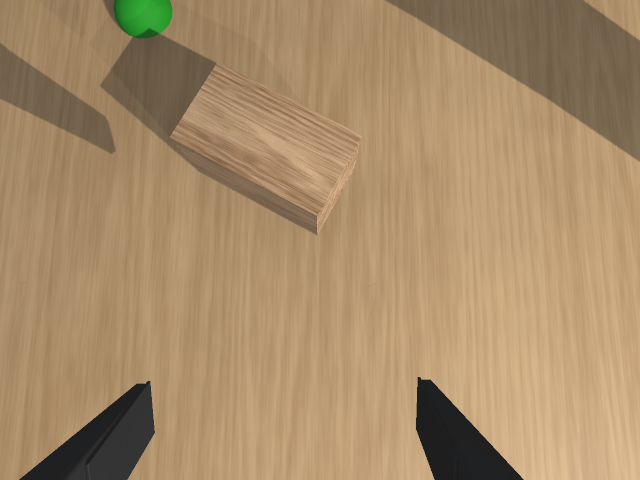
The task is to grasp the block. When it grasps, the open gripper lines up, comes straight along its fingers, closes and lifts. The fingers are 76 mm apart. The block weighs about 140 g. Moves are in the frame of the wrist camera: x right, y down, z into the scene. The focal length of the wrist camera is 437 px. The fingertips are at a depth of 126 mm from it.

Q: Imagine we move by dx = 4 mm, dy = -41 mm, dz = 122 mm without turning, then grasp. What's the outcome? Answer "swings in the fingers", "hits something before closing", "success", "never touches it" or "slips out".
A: never touches it

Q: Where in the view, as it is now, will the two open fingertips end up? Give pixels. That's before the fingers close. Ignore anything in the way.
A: (242, 251) and (376, 250)

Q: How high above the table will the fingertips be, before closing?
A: 23 mm
